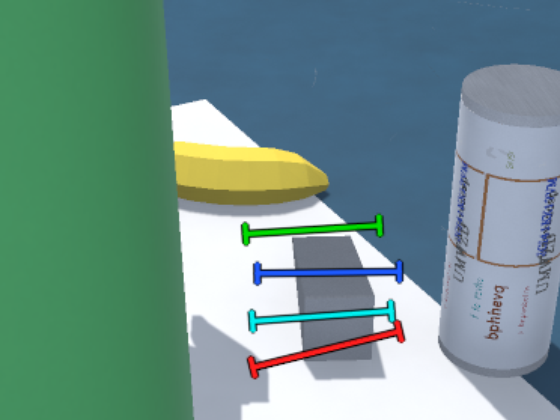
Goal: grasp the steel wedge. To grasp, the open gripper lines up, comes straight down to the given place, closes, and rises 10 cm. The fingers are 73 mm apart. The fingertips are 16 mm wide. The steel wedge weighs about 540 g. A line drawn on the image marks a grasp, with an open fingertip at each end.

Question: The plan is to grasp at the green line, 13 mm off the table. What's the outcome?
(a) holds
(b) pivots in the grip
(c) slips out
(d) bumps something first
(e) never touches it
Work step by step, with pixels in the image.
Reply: Open fingertips: (245, 234) and (379, 225)
Way in: clear.
Between the pads: nothing. They close 5 mm short of it.
Answer: e
